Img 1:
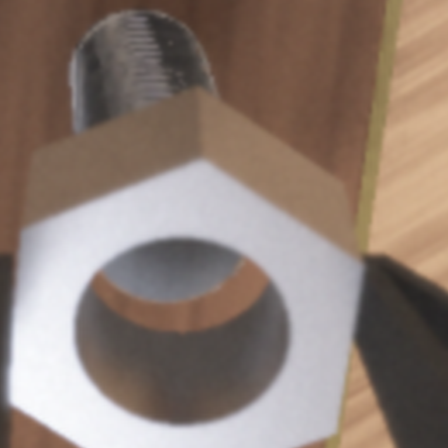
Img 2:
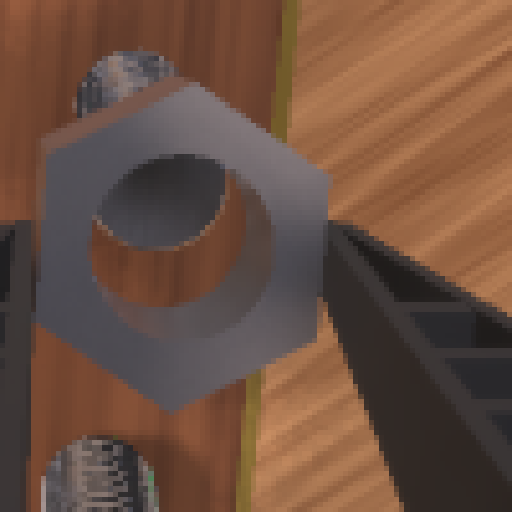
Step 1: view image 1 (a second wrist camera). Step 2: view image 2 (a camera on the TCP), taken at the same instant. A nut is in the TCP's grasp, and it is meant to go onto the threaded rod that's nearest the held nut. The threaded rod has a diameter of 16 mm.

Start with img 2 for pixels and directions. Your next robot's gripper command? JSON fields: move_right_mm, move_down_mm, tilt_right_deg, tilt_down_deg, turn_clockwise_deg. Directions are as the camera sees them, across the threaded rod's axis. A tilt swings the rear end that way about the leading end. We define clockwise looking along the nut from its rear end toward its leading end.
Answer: {"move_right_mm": 0.1, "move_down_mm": -2.1, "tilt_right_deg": -4, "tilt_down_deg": 5, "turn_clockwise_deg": 0}
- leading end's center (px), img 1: (177, 244)
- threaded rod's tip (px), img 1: (168, 226)
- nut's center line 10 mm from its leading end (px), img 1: (180, 308)
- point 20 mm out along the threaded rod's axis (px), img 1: (188, 329)
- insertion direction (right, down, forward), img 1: [0.00, -0.23, 0.97]
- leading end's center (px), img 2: (161, 222)
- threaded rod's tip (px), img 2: (156, 181)
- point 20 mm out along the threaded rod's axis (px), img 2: (172, 232)
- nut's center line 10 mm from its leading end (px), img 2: (177, 240)
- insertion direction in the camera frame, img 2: [0.00, -0.07, 1.00]
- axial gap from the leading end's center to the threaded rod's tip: 8.7 mm
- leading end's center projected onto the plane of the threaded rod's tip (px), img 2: (155, 200)
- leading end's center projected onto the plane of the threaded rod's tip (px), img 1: (169, 204)
